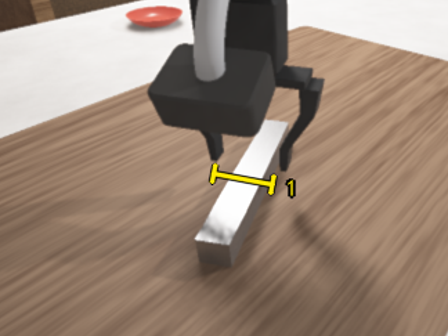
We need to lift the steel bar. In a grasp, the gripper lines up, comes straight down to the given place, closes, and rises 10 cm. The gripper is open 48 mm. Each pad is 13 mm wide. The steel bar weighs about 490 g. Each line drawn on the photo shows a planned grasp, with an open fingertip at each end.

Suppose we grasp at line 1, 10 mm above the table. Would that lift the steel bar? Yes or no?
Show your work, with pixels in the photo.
Open fingertips: [213, 173] and [272, 184]
Way in: clear.
The fingers overlap it by 10 mm from their tips.
Width at the pads: 21 mm
Once gripped, the pads press on it head-on.
Weight: about 490 g
Center of mass: [251, 179], 1 mm horizontally from the middle of where it's gripped
The pads can hold that.
Answer: Yes
